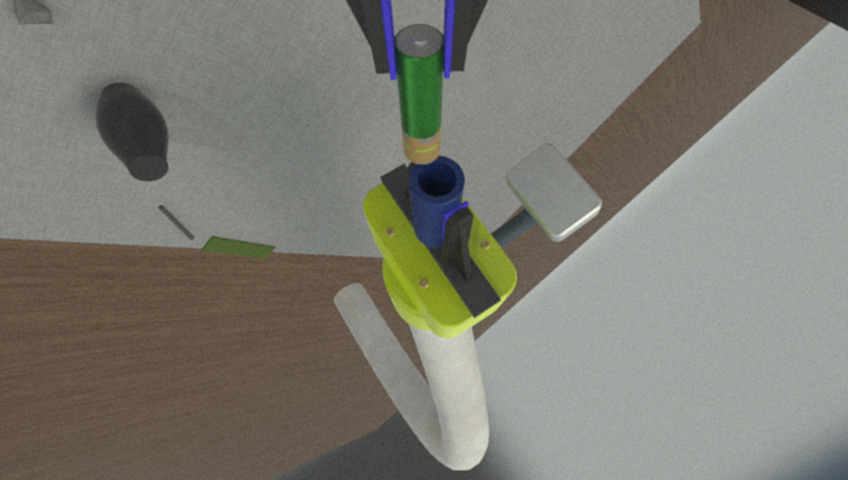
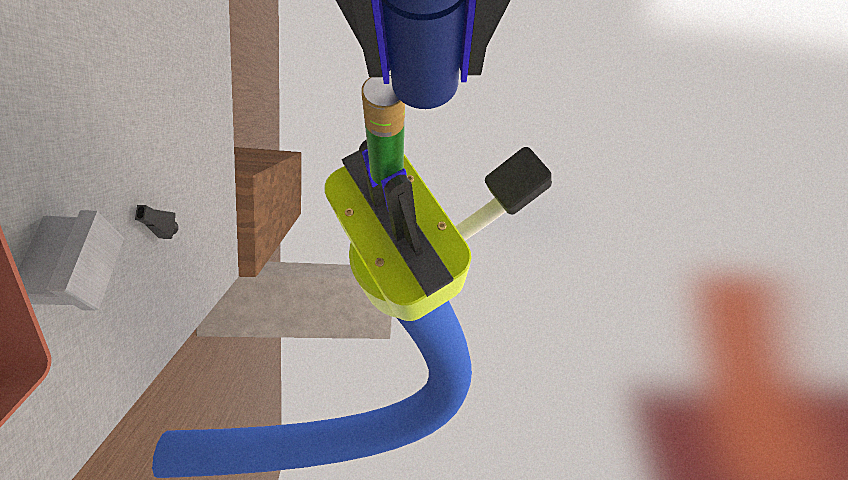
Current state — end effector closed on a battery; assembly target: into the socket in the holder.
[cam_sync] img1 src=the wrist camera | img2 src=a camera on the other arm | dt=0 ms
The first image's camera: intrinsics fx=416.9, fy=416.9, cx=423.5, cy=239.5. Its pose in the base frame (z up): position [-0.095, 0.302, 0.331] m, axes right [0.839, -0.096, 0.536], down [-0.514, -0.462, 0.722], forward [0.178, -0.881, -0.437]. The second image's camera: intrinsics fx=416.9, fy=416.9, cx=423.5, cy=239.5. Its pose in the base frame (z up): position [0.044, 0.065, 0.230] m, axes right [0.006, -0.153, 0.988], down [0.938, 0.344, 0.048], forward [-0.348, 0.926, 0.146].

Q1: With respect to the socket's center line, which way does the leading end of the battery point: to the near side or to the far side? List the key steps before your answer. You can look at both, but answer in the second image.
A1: Leading end at [383, 90]
50 mm back along its center line: [386, 172]
If it were straight, that would be at [395, 167]
The difference has a component of 4.3 px to the near side
At about 2.02 px/mm, that's 4.3 / 2.02 = 2.1 mm
Its back end leans asin(2.1 / 50) = 2° that way, so its leading end points to the far side
Answer: far side
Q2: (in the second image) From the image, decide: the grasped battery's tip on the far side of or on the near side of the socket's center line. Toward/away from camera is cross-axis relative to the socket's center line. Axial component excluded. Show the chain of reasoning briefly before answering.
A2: The second image: leading end at [383, 90], socket at [425, 82]
The first image: leading end at [421, 149], socket at [437, 179]
Let g be the gap along the axis, d the offset away from the second image's camera, and s the offset to the right in the second image
s ≈ -13.7 mm
In the second image it looks 2.1 mm out along the axis: 0.65 g - 0.76 d - 0.06 s = 2.1
In the first image it looks -6.3 mm across the axis (right is positive): -0.86 d + 0.52 s = -6.3
Solving: g = 0.8 mm, d = -1.0 mm
Answer: near side
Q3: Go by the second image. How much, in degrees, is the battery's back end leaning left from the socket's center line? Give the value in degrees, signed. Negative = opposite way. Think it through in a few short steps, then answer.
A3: Leading end at [383, 90]
50 mm back along its center line: [386, 172]
If it were straight, that would be at [395, 167]
The difference has a component of 8.8 px left
At about 2.3 px/mm, that's 8.8 / 2.3 = 3.8 mm
Its back end leans asin(3.8 / 50) = 4° that way, so its leading end points right
Answer: 4
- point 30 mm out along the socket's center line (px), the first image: [438, 134]
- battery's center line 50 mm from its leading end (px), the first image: [419, 40]
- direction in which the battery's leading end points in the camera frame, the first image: [0.01, 0.41, 0.91]
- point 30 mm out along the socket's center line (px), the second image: [425, 135]
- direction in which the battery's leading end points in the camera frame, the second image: [0.06, -0.39, -0.92]
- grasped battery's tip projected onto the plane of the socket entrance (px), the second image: [383, 87]
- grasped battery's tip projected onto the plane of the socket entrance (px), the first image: [421, 151]
